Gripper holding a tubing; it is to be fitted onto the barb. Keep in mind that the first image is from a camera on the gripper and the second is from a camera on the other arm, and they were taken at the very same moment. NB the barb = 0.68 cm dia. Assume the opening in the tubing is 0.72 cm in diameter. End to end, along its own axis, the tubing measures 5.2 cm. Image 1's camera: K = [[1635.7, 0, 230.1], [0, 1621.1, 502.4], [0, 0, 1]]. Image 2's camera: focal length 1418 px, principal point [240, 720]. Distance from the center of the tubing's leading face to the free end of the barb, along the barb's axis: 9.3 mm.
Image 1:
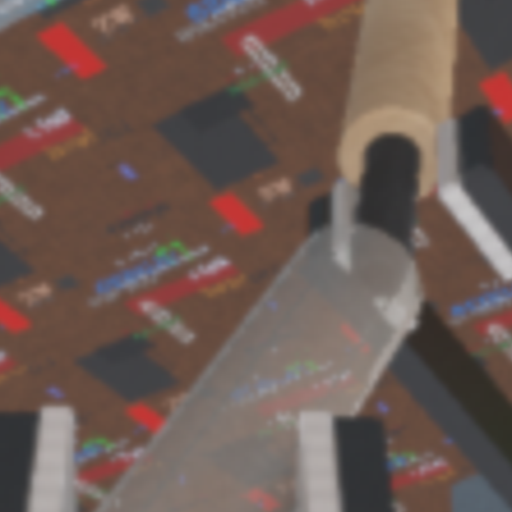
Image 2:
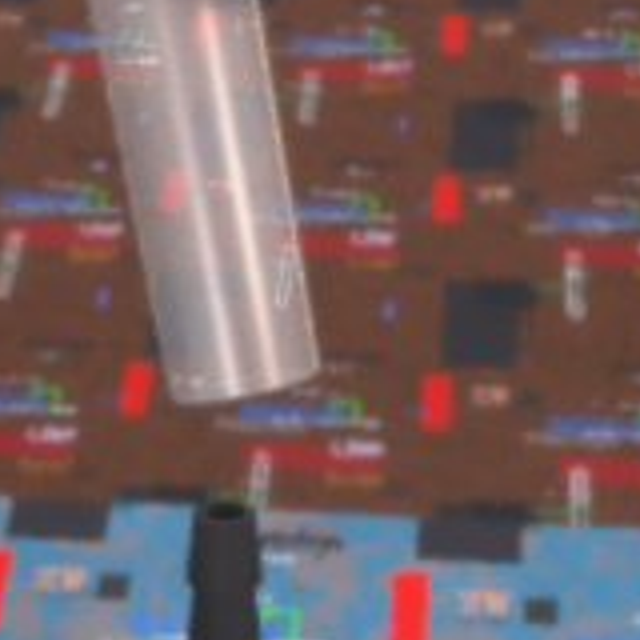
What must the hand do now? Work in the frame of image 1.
Swing the tubing's tail end 14.9 degrees to the right, pivoting on its leading end. Shift the tubing 1.8 mm to the right and 4.9 mm further from the camera. Then slide it straight on.
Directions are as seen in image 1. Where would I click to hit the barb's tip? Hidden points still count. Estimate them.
[377, 277]
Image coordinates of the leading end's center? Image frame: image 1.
[358, 281]
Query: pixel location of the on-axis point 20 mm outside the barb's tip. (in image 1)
[363, 391]
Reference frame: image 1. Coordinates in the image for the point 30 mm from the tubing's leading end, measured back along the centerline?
[236, 457]
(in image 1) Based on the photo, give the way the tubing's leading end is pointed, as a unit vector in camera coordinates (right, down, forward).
[0.38, -0.57, 0.73]
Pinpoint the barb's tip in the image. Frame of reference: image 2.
[224, 512]
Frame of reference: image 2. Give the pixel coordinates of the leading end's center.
[245, 386]
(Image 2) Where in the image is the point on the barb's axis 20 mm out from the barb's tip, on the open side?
[224, 269]
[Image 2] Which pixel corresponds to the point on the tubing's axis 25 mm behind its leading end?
[184, 62]
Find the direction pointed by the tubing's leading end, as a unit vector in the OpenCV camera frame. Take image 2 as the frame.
[0.19, 0.91, 0.36]
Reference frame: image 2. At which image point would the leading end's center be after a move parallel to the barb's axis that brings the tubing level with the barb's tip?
[244, 490]
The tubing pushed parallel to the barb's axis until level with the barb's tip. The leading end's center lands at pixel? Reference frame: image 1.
[365, 232]
